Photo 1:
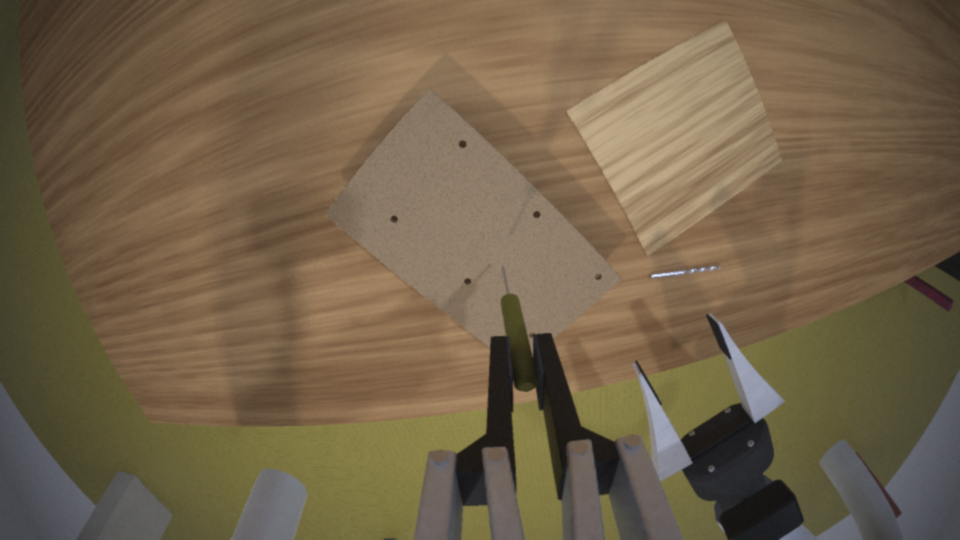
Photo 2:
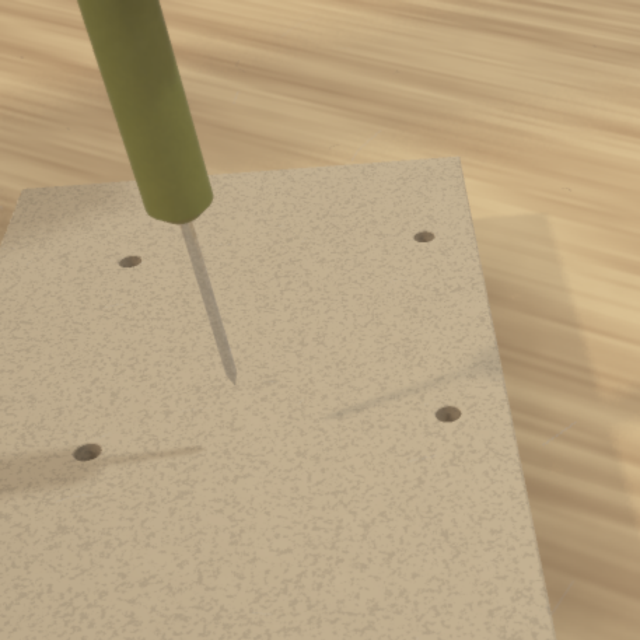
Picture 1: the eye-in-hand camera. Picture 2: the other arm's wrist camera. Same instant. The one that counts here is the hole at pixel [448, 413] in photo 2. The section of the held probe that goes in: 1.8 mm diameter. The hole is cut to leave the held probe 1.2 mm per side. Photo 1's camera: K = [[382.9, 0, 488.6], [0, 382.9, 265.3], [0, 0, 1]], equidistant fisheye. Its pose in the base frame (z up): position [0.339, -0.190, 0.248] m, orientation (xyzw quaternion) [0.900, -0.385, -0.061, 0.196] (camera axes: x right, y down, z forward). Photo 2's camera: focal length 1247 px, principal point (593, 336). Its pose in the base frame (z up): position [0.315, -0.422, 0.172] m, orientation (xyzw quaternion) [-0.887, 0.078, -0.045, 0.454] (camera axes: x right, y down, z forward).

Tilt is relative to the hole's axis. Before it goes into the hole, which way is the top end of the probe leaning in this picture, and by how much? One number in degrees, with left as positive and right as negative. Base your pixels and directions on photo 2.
3°
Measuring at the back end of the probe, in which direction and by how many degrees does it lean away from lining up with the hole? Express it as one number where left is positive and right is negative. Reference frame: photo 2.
+3°
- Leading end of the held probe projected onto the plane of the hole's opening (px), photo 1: (500, 256)
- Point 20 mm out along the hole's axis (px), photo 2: (440, 316)
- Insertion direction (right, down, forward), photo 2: [-0.01, 0.81, 0.58]
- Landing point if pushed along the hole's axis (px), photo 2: (247, 447)
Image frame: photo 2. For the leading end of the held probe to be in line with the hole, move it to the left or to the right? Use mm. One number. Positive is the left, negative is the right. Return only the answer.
-33
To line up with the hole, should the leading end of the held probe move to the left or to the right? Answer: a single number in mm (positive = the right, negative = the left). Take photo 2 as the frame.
33
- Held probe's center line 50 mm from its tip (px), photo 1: (513, 320)
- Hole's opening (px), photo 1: (536, 214)
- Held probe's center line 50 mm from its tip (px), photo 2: (150, 106)
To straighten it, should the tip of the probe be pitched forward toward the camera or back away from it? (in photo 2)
The tip should be pitched forward toward the camera.
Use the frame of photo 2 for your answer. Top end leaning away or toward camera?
toward
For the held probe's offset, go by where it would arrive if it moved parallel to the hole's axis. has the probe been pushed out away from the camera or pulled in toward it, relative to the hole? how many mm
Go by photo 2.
pulled in toward the camera, 1 mm
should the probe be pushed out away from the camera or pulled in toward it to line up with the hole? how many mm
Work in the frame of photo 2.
pushed out away from the camera, 1 mm
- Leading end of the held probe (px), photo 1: (502, 265)
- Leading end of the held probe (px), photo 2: (234, 384)
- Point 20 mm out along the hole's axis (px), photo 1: (542, 225)
